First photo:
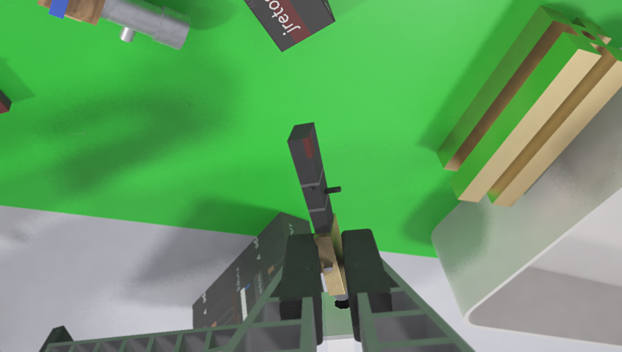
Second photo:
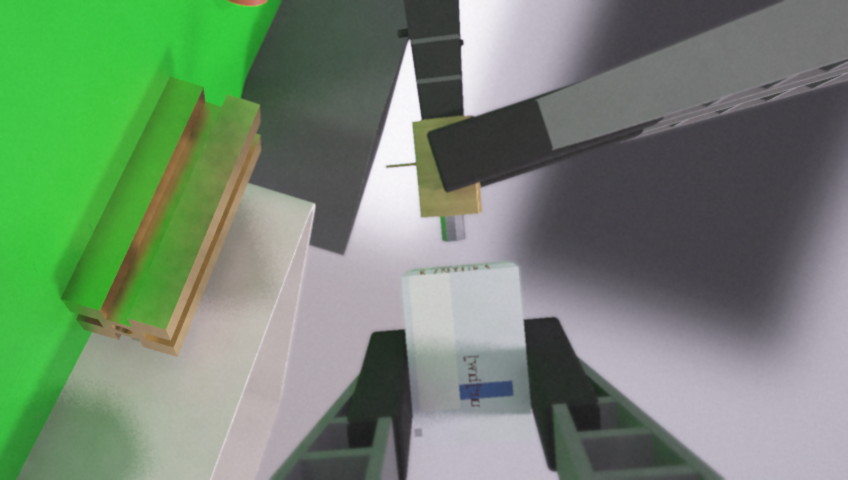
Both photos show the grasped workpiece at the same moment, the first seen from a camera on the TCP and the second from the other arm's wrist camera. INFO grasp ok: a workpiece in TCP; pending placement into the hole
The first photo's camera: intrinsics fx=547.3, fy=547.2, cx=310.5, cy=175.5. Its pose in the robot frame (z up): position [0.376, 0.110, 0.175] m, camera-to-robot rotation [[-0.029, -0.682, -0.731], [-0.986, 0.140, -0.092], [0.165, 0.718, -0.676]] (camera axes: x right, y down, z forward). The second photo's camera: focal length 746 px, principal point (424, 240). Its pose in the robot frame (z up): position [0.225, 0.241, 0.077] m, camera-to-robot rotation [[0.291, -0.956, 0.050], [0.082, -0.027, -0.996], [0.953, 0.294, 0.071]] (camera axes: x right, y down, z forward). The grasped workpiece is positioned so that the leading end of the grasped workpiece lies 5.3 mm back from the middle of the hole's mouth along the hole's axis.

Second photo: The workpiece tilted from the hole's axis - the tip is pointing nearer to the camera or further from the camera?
Further

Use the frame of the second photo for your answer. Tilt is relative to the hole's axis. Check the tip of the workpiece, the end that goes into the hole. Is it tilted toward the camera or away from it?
Away from it

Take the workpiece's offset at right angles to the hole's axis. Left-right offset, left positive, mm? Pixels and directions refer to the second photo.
-3.2 mm

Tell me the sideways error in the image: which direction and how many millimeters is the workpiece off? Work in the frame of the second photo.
Right, 3.2 mm

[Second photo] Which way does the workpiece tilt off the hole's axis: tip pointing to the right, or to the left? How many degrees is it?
0°

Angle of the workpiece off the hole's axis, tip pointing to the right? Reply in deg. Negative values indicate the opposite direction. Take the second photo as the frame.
0

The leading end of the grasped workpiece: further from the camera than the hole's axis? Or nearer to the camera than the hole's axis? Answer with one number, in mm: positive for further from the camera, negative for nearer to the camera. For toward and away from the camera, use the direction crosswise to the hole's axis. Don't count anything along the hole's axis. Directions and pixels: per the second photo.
-0.1
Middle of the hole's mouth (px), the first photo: (343, 303)
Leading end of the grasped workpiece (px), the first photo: (342, 295)
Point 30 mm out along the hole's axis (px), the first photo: (336, 216)
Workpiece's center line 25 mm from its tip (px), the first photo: (324, 223)
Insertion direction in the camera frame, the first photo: [0.09, 0.90, 0.43]
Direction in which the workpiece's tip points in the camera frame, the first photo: [0.23, 0.88, 0.42]
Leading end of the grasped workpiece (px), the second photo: (453, 240)
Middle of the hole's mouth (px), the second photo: (440, 267)
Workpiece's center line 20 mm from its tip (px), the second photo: (444, 140)
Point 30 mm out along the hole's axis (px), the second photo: (427, 120)
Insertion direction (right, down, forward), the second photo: [0.09, 1.00, -0.02]
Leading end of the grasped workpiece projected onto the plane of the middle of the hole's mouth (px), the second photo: (456, 266)
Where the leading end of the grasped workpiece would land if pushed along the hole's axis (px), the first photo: (343, 310)
